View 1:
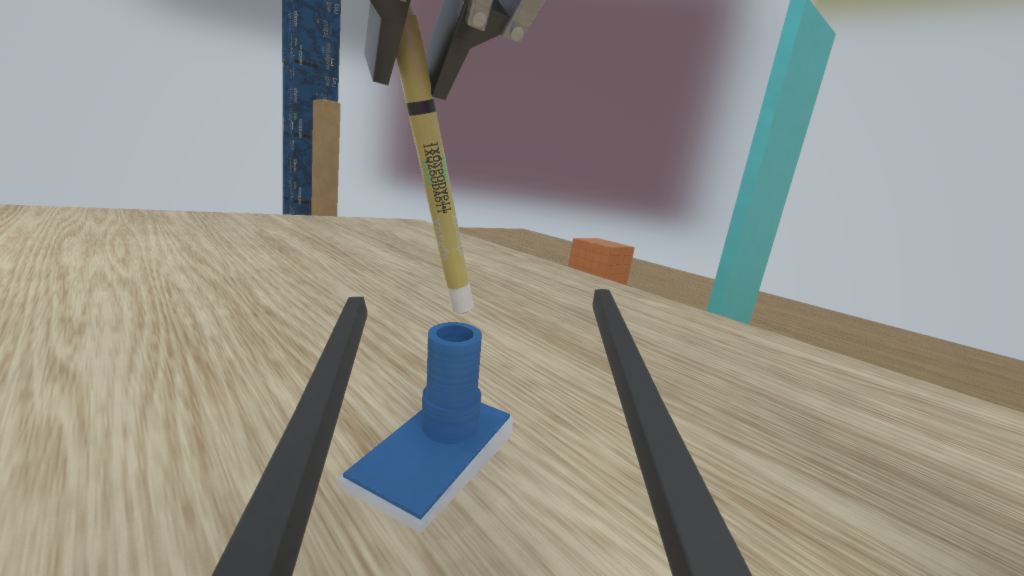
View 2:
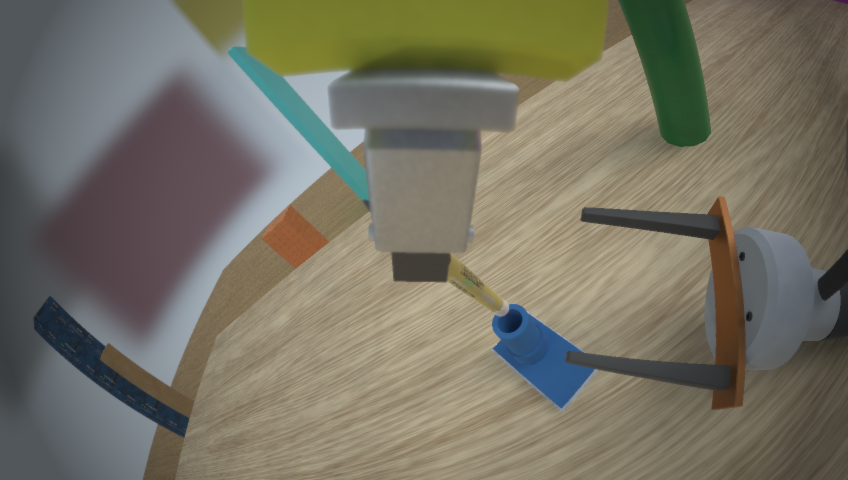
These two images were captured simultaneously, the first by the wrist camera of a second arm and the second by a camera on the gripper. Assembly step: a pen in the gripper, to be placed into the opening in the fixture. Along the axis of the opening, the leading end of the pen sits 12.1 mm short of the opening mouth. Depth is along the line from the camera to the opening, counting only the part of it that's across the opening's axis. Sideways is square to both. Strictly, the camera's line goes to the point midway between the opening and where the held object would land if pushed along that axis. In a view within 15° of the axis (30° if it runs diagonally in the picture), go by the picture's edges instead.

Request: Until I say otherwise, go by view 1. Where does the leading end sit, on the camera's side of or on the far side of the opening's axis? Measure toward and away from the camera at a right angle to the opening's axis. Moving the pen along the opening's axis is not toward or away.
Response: Far side
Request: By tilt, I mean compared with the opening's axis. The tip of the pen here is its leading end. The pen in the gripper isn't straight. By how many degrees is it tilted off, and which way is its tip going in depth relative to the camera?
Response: 6°, tip away from the camera
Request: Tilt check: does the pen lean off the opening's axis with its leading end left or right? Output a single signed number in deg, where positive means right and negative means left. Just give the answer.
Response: 13
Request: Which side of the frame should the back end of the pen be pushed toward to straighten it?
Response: Right
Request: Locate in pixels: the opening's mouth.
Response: (455, 333)
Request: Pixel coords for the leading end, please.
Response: (463, 308)
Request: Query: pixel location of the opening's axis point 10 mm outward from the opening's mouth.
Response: (456, 314)
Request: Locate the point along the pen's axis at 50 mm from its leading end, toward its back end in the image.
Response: (442, 208)
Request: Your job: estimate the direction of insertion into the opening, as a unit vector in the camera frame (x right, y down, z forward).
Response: [-0.09, 0.93, 0.35]
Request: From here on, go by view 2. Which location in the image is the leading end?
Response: (501, 308)
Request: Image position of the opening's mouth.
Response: (509, 320)
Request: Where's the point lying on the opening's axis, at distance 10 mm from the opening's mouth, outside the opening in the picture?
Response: (504, 314)
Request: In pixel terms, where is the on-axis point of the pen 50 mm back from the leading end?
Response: (473, 286)
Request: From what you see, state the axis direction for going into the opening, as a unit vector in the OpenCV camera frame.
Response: [0.53, 0.61, 0.59]
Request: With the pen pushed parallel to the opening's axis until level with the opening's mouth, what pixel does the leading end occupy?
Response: (507, 316)
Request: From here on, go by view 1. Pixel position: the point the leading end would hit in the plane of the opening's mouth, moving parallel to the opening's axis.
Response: (461, 331)
